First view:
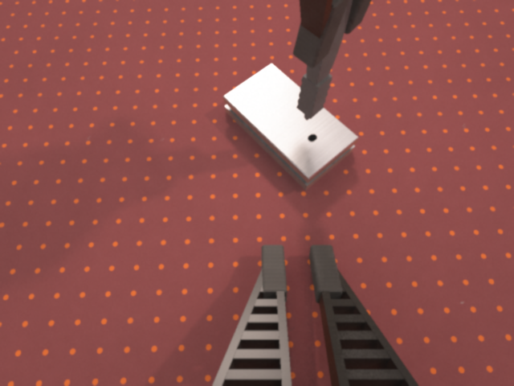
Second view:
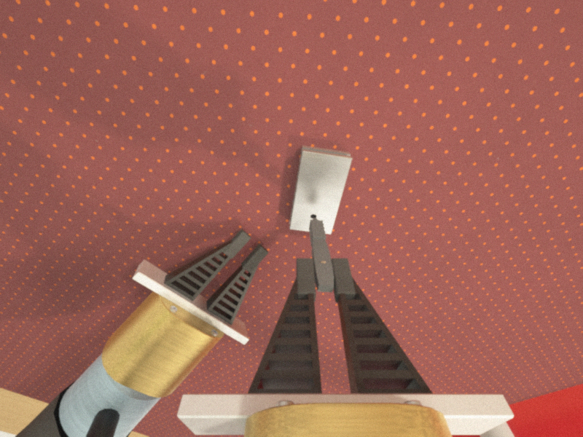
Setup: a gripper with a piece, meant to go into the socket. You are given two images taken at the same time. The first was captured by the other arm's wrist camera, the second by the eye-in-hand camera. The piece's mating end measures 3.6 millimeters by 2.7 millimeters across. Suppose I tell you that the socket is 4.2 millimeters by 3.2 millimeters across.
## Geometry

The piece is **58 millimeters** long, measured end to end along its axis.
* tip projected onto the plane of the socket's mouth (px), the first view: (304, 132)
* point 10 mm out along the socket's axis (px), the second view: (314, 224)
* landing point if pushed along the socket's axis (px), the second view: (313, 211)
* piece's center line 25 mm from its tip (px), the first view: (317, 74)
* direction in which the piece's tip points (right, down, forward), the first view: [-0.01, 0.40, 0.92]
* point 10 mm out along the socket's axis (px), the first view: (315, 124)
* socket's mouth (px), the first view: (312, 137)
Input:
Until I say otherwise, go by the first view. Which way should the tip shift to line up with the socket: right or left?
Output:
right
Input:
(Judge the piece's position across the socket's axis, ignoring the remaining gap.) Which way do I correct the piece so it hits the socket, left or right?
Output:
right
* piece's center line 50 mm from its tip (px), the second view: (323, 275)
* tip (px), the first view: (307, 118)
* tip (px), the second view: (314, 218)
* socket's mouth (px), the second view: (313, 216)
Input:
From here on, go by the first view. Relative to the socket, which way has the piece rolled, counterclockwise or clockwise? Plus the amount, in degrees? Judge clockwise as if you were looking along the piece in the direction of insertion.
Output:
Can't tell exactly from this view: somewhere between 2° clockwise and 32° counterclockwise. A closer look or another angle would help.
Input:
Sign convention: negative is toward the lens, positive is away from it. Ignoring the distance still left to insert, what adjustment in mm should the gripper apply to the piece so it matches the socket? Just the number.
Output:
-2.0
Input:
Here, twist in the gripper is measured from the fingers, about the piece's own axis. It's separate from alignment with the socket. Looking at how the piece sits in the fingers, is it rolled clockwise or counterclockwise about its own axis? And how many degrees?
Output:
Hard to tell from this view: probably between 16° clockwise and 17° counterclockwise. A closer look or another angle would help.
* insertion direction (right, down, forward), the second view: [0.01, -0.53, 0.85]
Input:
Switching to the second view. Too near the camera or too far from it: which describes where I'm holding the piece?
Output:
Too near the camera.
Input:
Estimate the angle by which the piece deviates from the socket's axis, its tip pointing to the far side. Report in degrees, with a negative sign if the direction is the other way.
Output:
-1
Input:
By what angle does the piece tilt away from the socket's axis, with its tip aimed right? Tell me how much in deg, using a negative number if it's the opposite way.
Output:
-1
